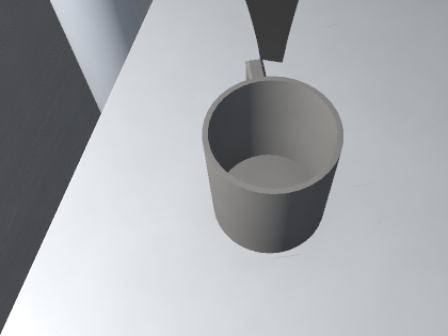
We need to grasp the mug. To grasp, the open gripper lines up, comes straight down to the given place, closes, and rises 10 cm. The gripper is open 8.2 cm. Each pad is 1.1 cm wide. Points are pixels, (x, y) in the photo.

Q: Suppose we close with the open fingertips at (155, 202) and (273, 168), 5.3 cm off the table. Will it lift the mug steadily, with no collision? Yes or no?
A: Yes
